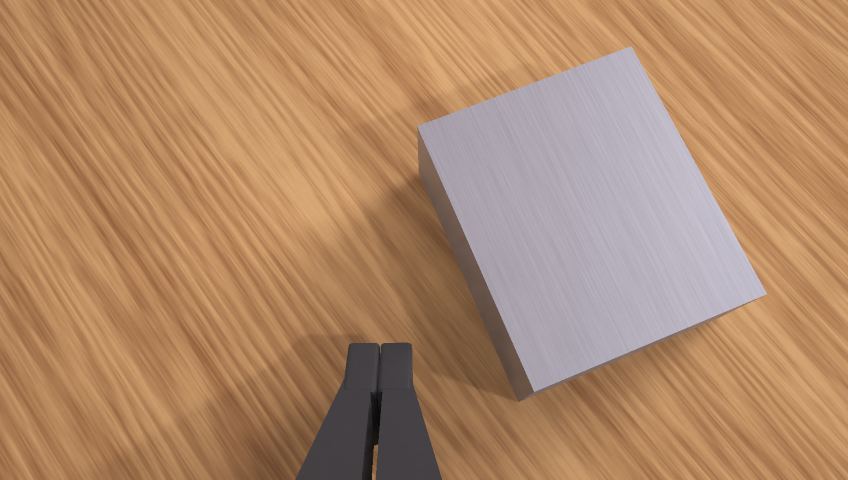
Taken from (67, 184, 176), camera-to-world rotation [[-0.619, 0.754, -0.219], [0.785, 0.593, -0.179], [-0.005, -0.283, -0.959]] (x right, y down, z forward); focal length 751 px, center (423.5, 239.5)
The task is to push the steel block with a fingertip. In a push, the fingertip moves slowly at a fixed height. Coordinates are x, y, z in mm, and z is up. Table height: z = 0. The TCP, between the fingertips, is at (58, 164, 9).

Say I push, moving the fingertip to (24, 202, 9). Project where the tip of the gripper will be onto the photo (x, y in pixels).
(612, 353)

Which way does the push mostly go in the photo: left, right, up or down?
right

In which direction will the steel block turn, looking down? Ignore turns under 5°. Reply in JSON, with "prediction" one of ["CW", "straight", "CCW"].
{"prediction": "CCW"}

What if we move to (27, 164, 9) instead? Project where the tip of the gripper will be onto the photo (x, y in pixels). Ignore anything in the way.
(467, 262)

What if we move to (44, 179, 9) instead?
(475, 357)

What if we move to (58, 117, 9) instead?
(222, 242)
